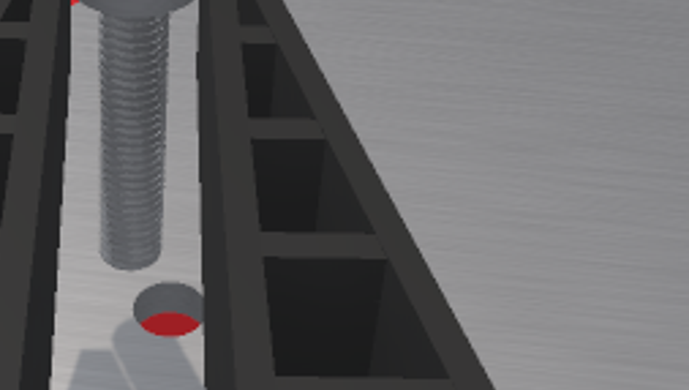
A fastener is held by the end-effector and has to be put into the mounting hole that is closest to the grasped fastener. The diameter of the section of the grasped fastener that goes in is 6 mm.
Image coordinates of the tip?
[130, 250]

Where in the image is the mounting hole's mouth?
[170, 308]

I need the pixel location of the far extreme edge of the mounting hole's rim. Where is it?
[169, 282]

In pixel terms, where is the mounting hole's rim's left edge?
[132, 309]

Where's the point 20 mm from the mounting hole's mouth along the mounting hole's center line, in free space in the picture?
[169, 151]

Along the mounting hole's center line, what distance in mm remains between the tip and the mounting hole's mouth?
8.6 mm

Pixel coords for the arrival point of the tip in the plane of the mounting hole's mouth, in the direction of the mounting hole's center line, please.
[131, 314]

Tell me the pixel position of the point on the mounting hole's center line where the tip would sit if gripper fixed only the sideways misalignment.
[169, 244]

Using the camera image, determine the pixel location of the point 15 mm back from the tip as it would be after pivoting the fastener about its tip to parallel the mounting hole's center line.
[127, 125]

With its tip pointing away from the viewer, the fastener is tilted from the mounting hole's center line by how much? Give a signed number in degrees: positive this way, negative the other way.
0

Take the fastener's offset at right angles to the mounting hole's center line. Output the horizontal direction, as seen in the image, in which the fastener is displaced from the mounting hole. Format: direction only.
left

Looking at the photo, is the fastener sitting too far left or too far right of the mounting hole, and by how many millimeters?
Too far left, 3.7 mm

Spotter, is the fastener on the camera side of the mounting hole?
Yes

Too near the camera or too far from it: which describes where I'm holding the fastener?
Too near the camera.
